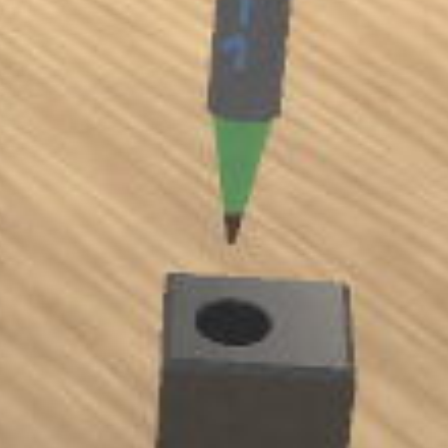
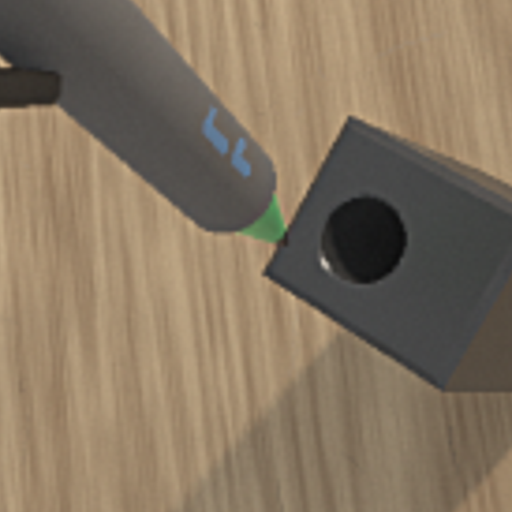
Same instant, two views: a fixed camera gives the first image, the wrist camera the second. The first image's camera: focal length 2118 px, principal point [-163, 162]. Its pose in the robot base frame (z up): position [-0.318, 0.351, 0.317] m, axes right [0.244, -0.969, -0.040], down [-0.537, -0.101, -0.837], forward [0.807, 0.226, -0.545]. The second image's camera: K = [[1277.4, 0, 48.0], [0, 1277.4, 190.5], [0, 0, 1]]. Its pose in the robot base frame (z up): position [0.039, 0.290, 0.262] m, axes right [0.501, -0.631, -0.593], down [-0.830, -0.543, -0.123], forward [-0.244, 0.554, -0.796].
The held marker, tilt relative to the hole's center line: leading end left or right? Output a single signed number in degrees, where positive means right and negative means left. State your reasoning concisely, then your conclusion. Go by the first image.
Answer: Leading end at [230, 243]
30 mm back along its center line: [245, 86]
If it were straight, that would be at [241, 103]
The difference has a component of 2.7 px right
At about 5.77 px/mm, that's 2.7 / 5.77 = 0.5 mm
Its rear end leans asin(0.5 / 30) = 1° that way, so its leading end points left
Answer: -1
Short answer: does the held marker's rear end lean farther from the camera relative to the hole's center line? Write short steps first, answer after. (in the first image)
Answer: Leading end at [230, 243]
30 mm back along its center line: [245, 86]
If it were straight, that would be at [241, 103]
The difference has a component of 21.7 px farther from the camera
At about 2.93 px/mm, that's 21.7 / 2.93 = 7.4 mm
Its rear end leans asin(7.4 / 30) = 14° that way, so its leading end points closer to the camera
Answer: Yes
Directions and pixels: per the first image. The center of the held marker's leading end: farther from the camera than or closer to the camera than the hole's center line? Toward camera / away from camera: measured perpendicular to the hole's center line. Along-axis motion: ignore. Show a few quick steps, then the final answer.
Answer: The first image: leading end at [230, 243], hole at [232, 321]
The second image: leading end at [285, 242], hole at [361, 240]
Let g be the gap along the axis, d the offset away from the first image's camera, and s the offset to the right in the first image
s ≈ -1.4 mm
In the first image it looks 14.2 mm out along the axis: 0.8 g + 0.6 d = 14.2
In the second image it looks 2.8 mm across the axis (down is positive): -0.94 d + 0.33 s = 2.8
Solving: g = 20.4 mm, d = -3.5 mm
Answer: Closer
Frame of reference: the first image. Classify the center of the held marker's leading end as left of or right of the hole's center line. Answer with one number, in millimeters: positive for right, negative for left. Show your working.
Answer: Leading end at [230, 243], hole at [232, 321]
Gap along the axis ≈ 20.5 mm
Pushed straight in, it lands at [224, 332]
Its miss has a component of 7.8 px left
Scale that way ≈ 5.4 px/mm
Offset = 7.8 / 5.4 = 1.4 mm
Answer: -1.4
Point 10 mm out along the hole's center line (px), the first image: [236, 279]
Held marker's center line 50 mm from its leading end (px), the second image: [156, 115]
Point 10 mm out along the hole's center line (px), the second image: [334, 234]
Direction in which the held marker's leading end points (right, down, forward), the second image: [0.45, 0.32, 0.83]
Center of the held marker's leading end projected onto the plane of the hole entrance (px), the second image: [342, 254]
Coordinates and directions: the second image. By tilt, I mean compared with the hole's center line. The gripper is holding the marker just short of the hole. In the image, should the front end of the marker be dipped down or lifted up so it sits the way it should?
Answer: up
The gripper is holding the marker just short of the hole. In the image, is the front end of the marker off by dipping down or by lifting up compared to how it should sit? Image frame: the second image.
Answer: down
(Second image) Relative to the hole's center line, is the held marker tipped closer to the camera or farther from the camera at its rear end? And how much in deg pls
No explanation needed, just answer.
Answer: Closer, 6°
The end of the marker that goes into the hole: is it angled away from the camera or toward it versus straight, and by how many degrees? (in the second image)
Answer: Away from the camera, 6°
